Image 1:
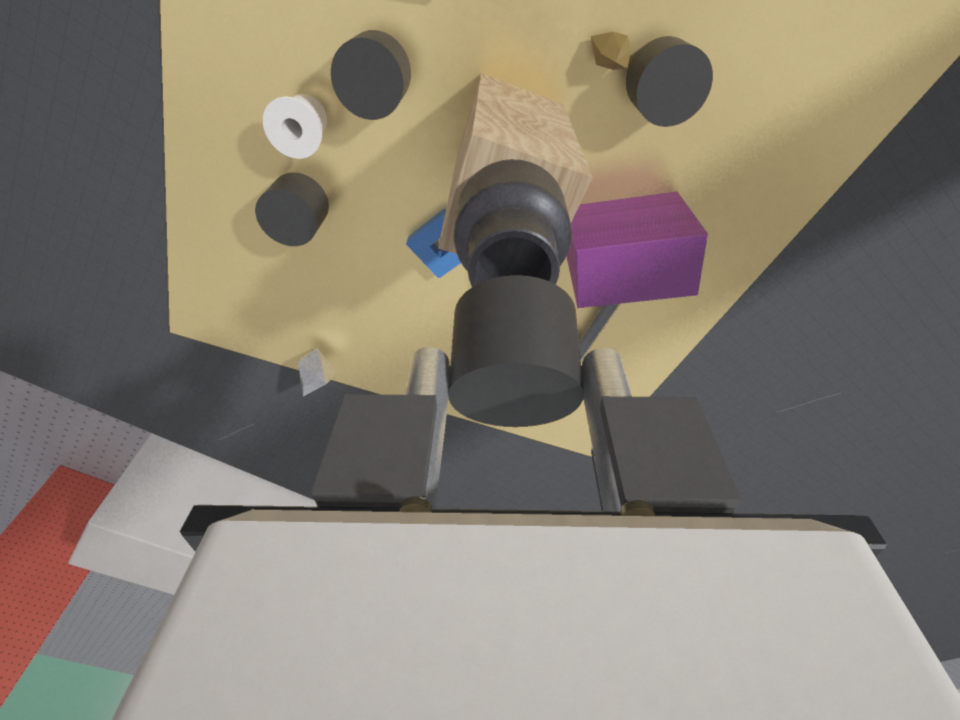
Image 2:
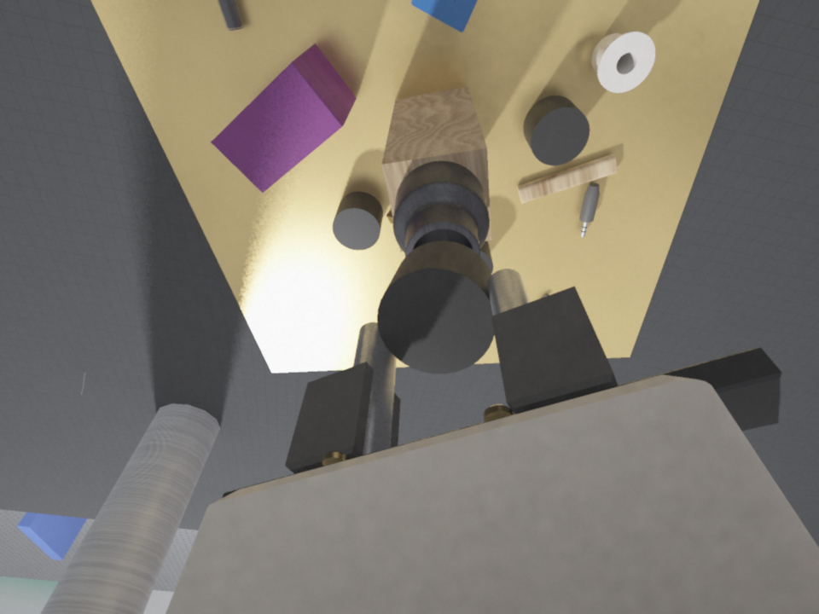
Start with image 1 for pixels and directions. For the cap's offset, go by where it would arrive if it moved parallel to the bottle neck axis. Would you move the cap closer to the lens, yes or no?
Yes
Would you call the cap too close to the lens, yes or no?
No
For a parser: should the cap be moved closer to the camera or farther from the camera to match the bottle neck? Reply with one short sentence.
It should be moved closer to the camera.
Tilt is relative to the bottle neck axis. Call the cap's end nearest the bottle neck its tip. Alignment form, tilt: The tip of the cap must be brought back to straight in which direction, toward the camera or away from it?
The tip must be brought back 17° away from the camera.
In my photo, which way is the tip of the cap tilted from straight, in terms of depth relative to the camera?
Toward the camera
